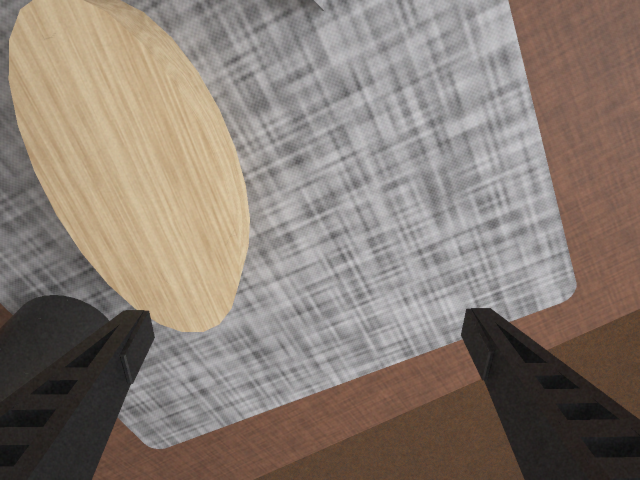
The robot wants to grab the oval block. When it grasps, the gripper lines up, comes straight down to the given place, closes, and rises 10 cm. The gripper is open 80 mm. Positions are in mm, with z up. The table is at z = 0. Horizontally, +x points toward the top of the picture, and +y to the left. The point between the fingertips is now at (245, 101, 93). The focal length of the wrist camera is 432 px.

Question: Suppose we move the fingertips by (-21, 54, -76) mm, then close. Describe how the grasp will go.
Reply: It's held firmly, and lifts cleanly.

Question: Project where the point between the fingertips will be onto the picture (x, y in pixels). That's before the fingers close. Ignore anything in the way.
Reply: (185, 253)

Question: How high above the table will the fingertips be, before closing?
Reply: 17 mm
